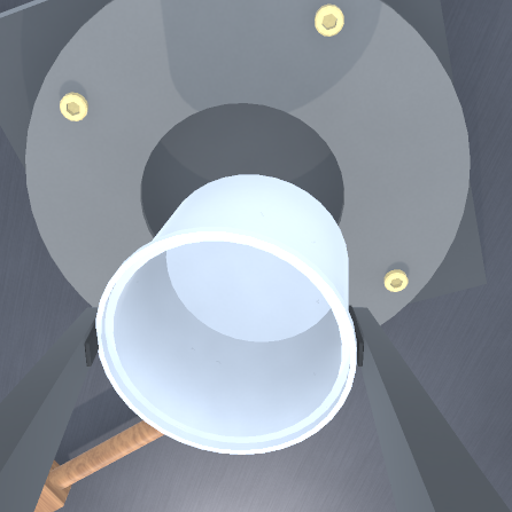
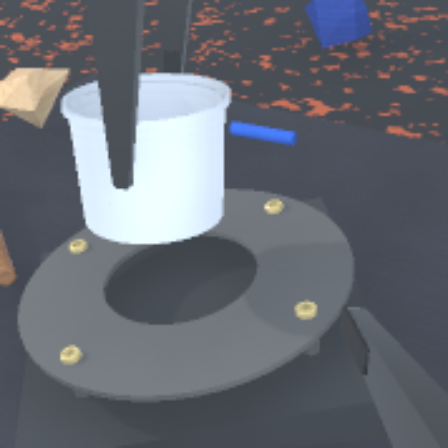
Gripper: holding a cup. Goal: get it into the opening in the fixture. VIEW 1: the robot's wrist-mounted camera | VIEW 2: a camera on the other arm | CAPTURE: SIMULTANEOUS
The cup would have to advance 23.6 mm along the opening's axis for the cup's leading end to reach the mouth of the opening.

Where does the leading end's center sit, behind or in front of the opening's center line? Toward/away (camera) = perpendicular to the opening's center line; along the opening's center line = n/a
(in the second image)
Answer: In front
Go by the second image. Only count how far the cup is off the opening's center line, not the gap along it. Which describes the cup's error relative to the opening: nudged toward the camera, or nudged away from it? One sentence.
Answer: It's nudged toward the camera.
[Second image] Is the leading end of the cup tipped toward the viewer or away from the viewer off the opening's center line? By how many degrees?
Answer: 6° toward
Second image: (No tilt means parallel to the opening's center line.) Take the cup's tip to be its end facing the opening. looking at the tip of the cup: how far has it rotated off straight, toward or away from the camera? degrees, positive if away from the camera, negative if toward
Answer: -6°
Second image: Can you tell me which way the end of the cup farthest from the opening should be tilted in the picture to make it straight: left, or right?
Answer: Left
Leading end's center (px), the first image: (254, 264)
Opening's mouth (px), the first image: (242, 202)
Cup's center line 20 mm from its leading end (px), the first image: (237, 311)
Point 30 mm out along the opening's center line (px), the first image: (240, 272)
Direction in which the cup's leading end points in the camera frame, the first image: [0.16, -0.50, 0.85]
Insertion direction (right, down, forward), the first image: [0.00, -0.60, 0.80]
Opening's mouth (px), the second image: (179, 274)
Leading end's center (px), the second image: (154, 213)
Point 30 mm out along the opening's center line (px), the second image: (159, 189)
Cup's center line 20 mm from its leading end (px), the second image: (149, 146)
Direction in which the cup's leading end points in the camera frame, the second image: [0.06, 0.86, 0.51]
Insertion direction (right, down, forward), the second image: [0.20, 0.77, 0.60]
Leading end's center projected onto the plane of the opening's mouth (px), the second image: (170, 279)
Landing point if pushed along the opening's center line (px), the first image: (253, 210)
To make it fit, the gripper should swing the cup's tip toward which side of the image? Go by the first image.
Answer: Left
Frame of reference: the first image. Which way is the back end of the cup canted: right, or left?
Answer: It's canted left.
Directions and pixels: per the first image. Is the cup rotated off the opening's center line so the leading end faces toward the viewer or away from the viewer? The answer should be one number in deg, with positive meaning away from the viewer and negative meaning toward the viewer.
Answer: 6
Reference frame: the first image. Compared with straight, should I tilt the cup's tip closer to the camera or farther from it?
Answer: Closer to the camera.
